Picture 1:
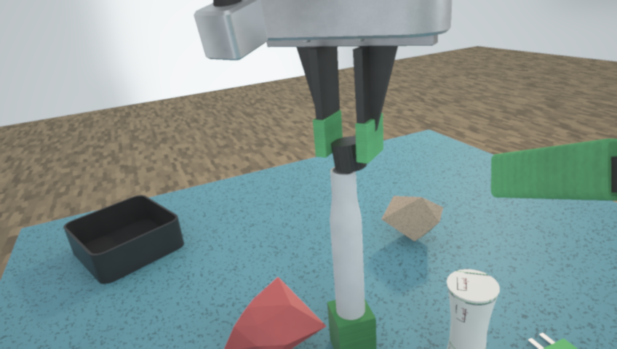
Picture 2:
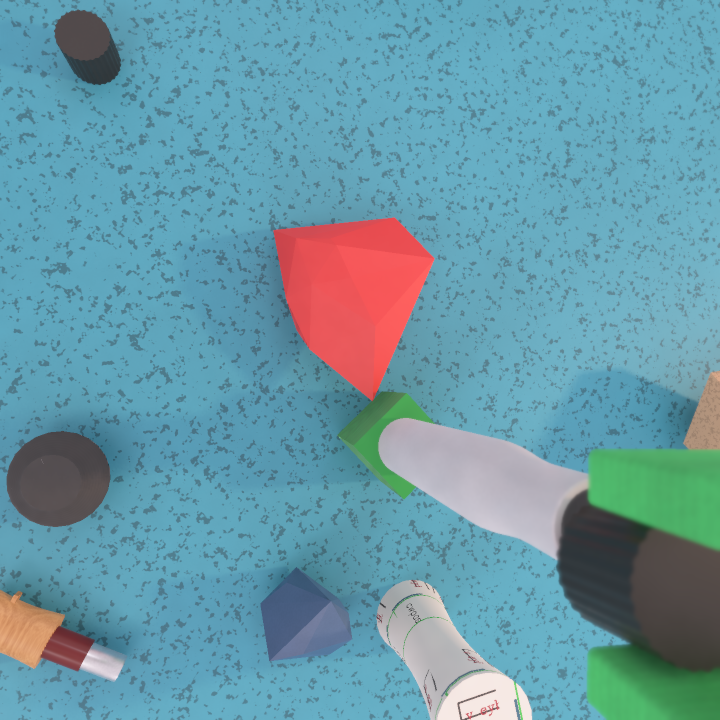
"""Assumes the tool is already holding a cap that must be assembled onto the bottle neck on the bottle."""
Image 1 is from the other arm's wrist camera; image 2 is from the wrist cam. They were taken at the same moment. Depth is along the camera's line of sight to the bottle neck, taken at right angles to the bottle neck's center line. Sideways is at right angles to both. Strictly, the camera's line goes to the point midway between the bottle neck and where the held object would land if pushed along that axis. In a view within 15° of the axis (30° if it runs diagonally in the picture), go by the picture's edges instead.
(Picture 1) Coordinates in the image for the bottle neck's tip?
(342, 169)

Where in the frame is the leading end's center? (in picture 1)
(351, 166)

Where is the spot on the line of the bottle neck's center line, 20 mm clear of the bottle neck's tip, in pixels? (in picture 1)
(341, 141)

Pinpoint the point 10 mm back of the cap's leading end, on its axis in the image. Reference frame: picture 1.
(348, 152)

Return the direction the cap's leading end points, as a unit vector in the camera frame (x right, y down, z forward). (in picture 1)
[0.19, 0.92, 0.34]

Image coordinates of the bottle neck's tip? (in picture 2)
(596, 526)

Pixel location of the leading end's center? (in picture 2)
(612, 562)

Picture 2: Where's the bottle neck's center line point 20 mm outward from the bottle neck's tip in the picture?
(686, 565)

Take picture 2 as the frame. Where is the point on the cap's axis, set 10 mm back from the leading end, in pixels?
(654, 576)

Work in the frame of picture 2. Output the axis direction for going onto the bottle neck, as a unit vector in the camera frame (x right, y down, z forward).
[-0.20, 0.04, 0.98]

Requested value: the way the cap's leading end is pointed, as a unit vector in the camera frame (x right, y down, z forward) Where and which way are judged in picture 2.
[-0.20, 0.16, 0.97]

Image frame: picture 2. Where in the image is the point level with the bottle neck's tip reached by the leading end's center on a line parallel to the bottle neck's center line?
(603, 558)

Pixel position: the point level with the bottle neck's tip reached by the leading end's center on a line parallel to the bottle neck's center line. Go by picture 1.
(351, 170)

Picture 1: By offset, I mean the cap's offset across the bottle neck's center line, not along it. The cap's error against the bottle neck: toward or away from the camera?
Toward

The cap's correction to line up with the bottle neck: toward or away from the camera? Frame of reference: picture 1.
Away

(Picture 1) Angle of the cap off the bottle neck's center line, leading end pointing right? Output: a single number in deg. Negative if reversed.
6

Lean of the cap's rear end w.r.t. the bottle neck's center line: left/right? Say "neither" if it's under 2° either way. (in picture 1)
Left

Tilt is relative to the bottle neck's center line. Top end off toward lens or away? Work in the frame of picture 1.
away
